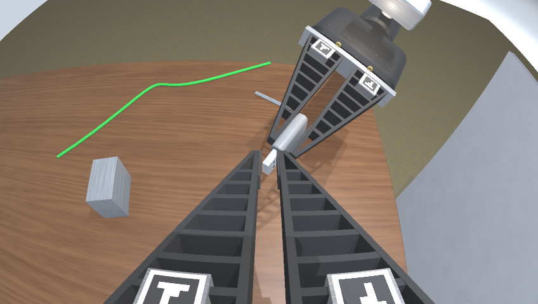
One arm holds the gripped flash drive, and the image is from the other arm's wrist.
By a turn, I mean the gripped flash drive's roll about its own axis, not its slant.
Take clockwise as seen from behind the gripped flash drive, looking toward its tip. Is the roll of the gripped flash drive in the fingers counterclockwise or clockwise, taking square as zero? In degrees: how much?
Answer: 17° clockwise
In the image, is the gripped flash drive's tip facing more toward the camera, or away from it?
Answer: toward
